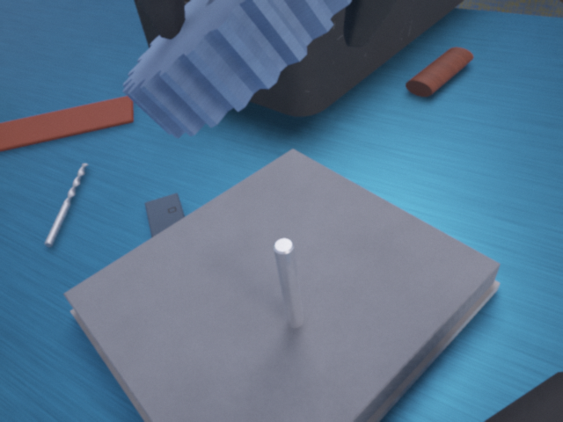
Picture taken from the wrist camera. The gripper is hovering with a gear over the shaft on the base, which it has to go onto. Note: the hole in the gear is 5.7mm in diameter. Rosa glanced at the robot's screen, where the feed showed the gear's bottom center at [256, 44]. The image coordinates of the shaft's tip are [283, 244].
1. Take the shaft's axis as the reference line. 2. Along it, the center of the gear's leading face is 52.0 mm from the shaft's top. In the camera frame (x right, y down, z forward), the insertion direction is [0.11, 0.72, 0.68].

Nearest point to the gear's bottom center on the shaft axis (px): [253, 52]
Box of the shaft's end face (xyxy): [275, 238, 291, 251]
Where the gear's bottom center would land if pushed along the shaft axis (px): [284, 235]
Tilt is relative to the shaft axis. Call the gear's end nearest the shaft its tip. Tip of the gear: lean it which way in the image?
Left
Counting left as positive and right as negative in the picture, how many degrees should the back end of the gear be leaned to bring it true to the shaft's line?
-31°
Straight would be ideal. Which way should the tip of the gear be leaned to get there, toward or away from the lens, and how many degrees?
Away from the lens, 6°
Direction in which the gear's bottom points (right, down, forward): [0.61, 0.60, 0.51]
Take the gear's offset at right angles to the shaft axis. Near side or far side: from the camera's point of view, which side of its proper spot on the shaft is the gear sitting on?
Far side
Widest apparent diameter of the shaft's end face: 17 px
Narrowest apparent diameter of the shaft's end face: 12 px
